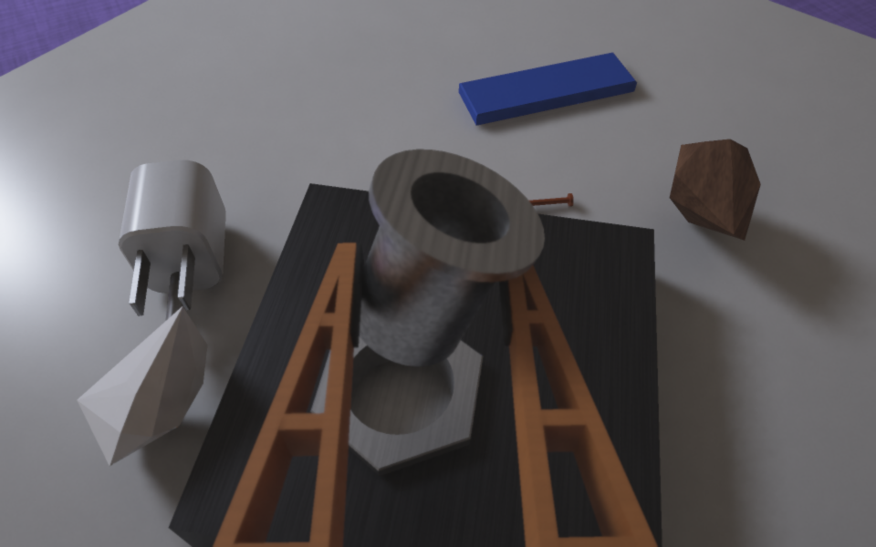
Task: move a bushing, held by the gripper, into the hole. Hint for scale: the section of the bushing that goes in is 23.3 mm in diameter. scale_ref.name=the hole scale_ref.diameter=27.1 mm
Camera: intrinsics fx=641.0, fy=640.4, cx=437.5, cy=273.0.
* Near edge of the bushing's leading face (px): [413, 366]
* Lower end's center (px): [406, 319]

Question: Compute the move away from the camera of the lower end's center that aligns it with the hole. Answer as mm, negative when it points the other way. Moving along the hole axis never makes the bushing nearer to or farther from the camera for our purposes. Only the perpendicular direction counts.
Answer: +3.0

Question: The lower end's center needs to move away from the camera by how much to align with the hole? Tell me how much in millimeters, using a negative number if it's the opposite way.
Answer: +3.0

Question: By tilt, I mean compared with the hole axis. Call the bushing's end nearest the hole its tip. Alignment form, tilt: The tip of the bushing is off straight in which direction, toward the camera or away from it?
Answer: The tip is off straight by 8° toward the camera.

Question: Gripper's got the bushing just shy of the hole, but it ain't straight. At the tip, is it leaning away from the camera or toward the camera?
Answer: Toward
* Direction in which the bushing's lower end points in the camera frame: [-0.34, 0.68, 0.65]
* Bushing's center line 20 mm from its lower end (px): [440, 249]
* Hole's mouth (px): [399, 382]
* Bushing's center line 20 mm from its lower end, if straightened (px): [401, 258]
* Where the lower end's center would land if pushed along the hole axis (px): [411, 392]
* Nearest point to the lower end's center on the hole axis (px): [391, 307]
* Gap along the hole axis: 33.5 mm
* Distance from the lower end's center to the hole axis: 4.1 mm
